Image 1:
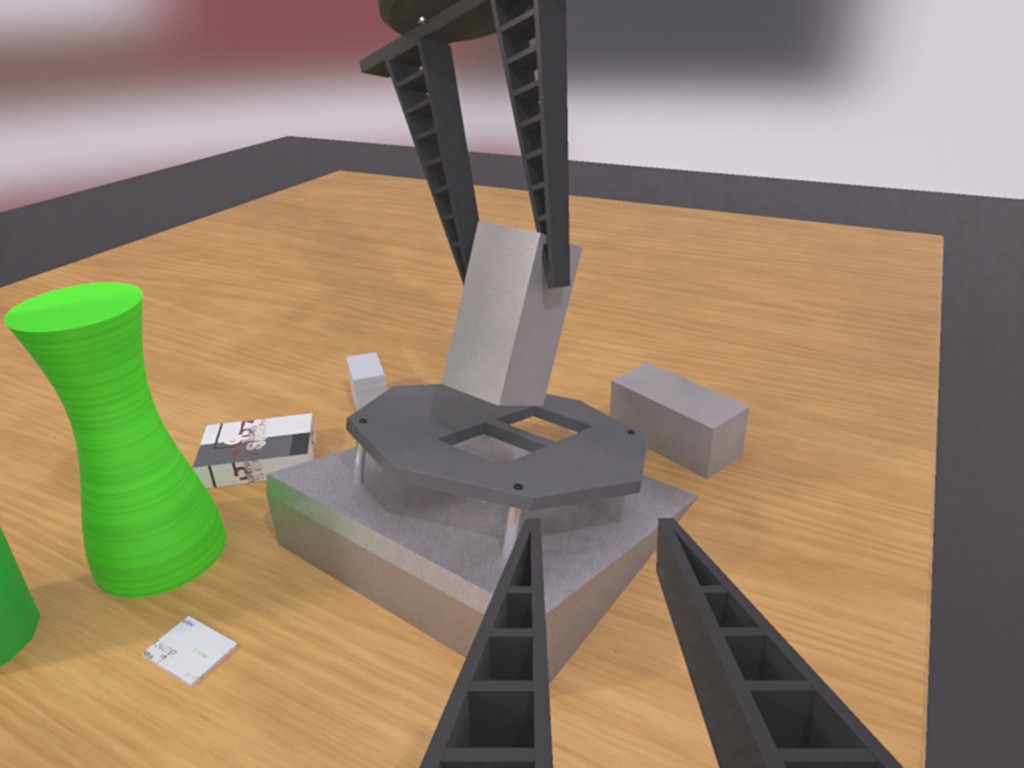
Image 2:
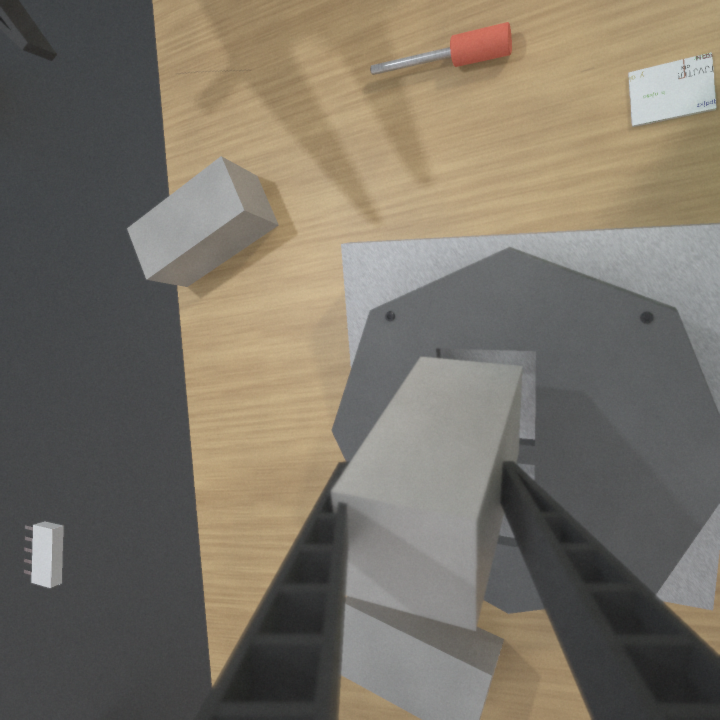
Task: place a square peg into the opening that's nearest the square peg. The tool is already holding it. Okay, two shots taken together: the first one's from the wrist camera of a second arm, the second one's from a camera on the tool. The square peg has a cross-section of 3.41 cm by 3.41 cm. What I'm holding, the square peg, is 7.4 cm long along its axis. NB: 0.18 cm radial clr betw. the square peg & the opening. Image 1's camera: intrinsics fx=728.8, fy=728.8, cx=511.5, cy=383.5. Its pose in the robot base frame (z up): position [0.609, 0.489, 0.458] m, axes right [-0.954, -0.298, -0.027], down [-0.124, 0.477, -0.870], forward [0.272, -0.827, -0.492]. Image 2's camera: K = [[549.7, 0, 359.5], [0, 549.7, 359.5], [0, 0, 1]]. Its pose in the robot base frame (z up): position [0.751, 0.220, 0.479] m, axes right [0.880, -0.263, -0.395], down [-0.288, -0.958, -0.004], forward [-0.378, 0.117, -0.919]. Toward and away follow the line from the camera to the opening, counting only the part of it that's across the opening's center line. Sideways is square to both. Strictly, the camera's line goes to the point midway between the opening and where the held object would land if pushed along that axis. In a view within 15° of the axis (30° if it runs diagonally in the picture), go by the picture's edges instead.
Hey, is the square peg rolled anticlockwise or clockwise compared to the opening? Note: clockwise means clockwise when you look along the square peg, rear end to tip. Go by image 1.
Clockwise

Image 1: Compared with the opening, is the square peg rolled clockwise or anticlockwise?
Clockwise

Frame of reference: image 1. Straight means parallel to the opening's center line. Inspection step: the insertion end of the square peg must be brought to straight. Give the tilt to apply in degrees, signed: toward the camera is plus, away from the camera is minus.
-8.2°

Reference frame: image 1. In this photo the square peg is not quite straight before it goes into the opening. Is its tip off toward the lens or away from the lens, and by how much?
Toward the lens, 8.2°

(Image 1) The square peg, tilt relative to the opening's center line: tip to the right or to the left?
Left

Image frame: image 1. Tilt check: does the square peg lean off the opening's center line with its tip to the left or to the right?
Left

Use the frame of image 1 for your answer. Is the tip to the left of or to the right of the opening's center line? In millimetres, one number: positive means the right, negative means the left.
-3

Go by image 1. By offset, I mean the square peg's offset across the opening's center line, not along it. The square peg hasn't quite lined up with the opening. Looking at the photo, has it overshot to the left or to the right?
It has overshot to the left.

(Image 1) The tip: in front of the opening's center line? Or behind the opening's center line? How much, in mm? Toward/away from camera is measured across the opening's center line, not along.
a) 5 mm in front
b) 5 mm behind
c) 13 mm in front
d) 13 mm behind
a

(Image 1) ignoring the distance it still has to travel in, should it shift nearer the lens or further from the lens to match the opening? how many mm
further from the lens, 5 mm

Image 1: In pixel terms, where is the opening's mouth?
(492, 442)

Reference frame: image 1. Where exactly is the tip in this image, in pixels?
(492, 394)

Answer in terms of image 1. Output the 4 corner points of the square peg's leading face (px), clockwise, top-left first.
(441, 383), (487, 385), (543, 405), (498, 405)

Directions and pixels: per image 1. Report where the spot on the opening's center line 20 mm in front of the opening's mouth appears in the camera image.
(497, 402)

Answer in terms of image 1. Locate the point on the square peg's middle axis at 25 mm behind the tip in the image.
(505, 342)

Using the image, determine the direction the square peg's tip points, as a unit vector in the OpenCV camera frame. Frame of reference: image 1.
[-0.23, 0.96, 0.14]

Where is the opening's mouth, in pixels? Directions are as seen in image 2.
(484, 396)

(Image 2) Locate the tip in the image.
(469, 405)

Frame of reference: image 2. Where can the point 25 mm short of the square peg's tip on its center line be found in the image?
(453, 445)

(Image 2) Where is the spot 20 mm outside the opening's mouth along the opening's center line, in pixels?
(474, 414)

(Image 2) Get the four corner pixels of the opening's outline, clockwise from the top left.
(436, 348), (535, 351), (534, 446), (439, 437)

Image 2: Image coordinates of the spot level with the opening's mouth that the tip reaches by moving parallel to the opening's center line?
(483, 383)

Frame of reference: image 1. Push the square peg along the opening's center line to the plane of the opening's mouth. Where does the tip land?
(486, 445)

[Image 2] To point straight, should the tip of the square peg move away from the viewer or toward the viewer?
away

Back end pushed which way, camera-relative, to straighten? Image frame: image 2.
Toward the camera.
